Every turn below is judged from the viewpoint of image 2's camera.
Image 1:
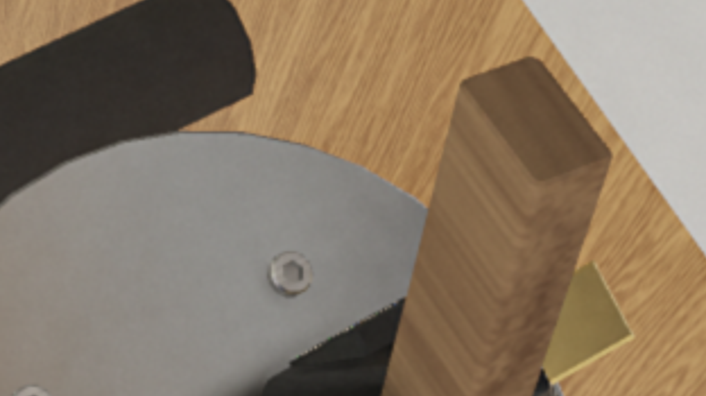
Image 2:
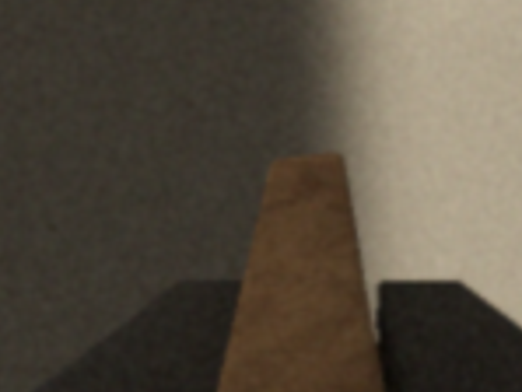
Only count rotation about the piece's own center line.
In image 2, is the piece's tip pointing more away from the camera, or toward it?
away
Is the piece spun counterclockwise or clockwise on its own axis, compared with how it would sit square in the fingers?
counterclockwise
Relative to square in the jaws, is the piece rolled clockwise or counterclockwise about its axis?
counterclockwise
